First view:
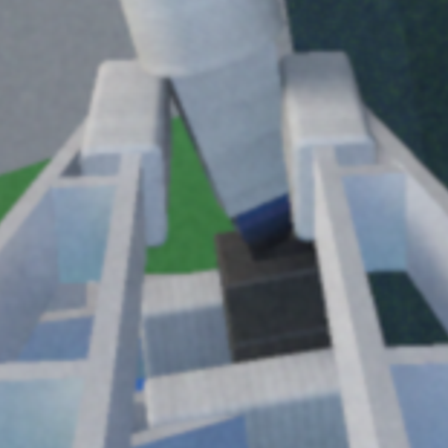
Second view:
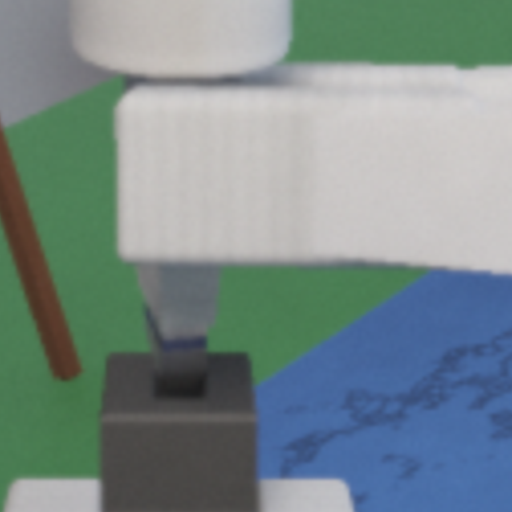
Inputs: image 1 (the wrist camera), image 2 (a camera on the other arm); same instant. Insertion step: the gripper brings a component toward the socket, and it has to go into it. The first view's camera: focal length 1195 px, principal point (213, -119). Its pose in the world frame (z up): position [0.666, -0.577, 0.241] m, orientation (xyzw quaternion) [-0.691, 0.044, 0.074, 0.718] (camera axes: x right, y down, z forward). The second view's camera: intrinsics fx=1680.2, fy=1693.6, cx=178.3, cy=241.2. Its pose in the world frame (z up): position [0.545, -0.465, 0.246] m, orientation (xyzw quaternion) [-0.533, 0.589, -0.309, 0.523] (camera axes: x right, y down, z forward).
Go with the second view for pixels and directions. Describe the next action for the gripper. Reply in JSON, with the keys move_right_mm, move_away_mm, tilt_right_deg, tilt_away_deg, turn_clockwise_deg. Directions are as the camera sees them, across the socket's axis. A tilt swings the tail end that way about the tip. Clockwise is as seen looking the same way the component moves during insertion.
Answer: {"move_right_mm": 0.3, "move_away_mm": 1.3, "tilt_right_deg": -1, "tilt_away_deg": 8, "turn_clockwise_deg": 12}
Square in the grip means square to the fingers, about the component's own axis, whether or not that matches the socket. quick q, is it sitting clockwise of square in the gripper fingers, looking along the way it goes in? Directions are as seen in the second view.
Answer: no
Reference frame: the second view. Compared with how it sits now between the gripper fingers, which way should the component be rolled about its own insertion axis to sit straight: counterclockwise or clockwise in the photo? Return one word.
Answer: clockwise
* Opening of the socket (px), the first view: (282, 246)
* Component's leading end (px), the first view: (270, 242)
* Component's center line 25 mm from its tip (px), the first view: (214, 48)
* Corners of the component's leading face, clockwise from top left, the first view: (251, 245), (282, 231), (288, 239), (258, 253)
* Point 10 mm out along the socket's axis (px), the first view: (272, 168)
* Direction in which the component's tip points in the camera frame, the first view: [0.26, 0.93, 0.26]
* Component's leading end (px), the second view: (174, 379)
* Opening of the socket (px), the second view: (178, 381)
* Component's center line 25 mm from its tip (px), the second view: (178, 53)
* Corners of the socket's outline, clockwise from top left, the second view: (155, 366), (201, 366), (203, 397), (154, 397)
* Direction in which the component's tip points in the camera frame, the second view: [-0.01, 0.92, 0.39]
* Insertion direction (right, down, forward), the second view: [0.00, 0.97, 0.26]
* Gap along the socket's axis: 0.6 mm
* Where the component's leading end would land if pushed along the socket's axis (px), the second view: (174, 386)
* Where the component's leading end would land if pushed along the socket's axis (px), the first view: (270, 247)
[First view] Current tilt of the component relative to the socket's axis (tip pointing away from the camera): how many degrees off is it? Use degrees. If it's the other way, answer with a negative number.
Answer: 1
